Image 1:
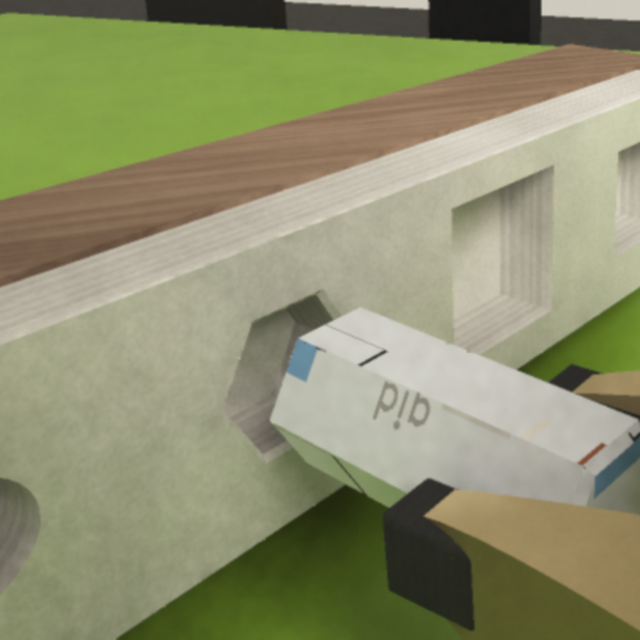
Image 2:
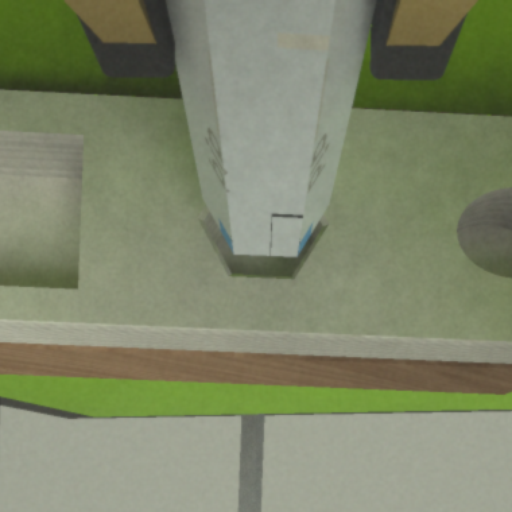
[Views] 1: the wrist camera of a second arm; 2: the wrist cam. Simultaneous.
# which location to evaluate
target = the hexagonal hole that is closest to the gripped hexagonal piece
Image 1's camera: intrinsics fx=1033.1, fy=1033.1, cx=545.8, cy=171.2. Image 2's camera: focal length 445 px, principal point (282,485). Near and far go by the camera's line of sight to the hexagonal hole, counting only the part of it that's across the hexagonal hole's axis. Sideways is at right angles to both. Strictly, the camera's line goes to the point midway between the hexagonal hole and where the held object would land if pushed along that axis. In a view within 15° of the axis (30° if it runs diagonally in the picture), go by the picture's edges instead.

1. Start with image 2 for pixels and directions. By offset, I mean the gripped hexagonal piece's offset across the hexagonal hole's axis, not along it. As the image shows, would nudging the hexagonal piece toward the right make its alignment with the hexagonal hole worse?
Yes
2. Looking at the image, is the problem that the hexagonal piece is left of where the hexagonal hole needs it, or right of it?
It's right of it.
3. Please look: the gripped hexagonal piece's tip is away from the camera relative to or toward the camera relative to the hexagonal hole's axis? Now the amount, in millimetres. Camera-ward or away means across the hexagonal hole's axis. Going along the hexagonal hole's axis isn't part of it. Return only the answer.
Toward, 2.1 mm
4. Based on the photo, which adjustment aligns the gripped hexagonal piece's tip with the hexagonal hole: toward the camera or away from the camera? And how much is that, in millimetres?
Away, 2.1 mm
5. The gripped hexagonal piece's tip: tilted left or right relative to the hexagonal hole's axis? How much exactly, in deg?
Left, 2 deg
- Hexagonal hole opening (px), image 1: (294,375)
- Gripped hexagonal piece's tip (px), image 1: (328,381)
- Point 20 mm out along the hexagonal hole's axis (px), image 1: (391,416)
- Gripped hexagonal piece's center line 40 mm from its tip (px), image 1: (547,485)
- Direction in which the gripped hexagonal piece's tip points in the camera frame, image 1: [-0.80, -0.21, 0.55]
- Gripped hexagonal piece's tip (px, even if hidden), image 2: (266,205)
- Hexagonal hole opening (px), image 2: (263,220)
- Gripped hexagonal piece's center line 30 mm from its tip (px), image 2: (268,46)
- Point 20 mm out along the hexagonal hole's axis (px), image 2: (260,148)
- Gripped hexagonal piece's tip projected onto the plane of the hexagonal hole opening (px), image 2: (267,230)
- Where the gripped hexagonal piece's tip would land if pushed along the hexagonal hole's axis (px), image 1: (289,365)
